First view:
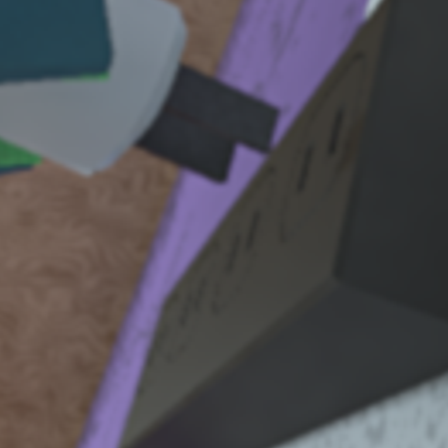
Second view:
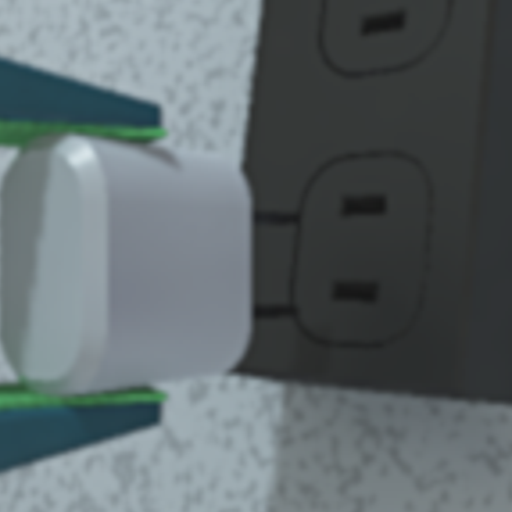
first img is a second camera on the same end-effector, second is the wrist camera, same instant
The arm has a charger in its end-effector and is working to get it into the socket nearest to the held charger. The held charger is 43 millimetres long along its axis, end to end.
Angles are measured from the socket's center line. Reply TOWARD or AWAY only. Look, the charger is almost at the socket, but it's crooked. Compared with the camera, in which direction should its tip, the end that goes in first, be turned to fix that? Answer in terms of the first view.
TOWARD
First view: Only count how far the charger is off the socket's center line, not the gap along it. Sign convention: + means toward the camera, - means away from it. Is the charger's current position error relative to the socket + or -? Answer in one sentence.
The error is +.
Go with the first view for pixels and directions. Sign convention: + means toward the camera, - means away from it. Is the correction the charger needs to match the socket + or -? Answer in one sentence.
The correction is -.
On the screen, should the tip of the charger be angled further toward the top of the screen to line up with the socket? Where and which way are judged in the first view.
Yes
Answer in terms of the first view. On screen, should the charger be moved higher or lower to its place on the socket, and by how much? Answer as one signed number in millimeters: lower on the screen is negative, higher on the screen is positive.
+3.2 mm
